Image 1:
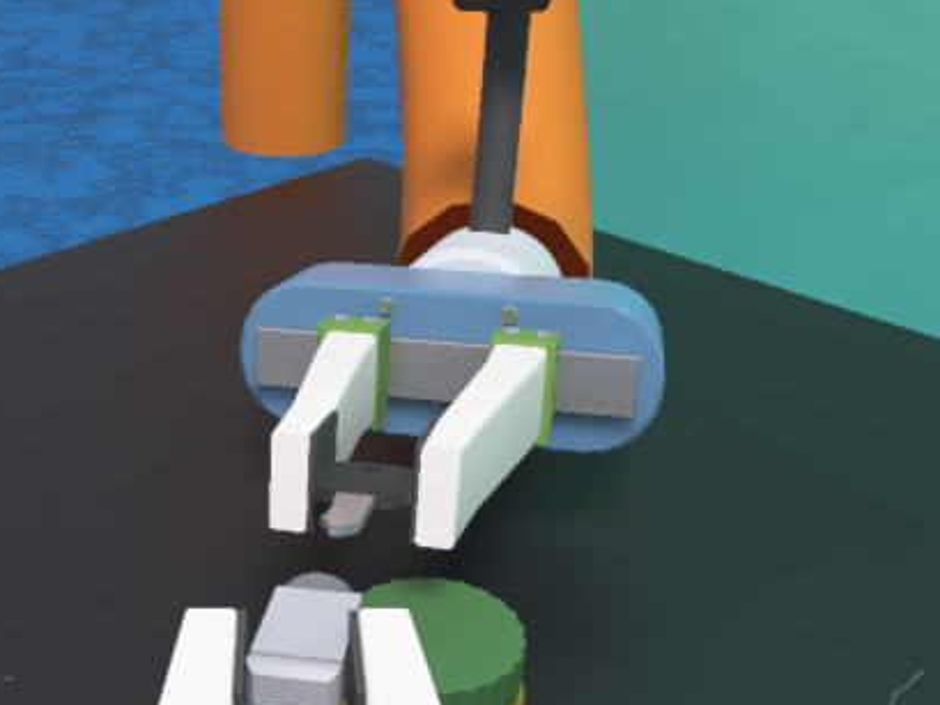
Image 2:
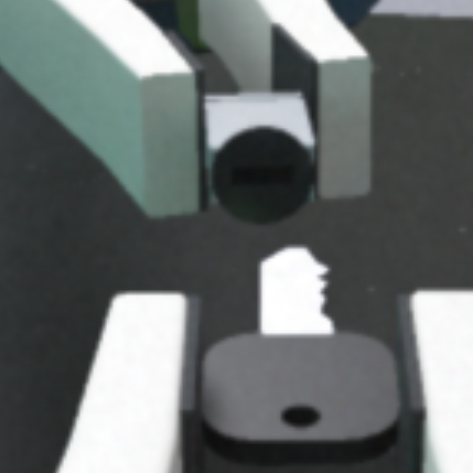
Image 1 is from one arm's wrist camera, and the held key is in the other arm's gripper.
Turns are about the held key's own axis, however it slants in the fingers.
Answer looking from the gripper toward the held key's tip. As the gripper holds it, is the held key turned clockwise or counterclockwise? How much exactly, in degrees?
0°
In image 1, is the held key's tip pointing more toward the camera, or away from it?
Toward
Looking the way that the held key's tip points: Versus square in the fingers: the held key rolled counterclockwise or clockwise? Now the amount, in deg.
0°
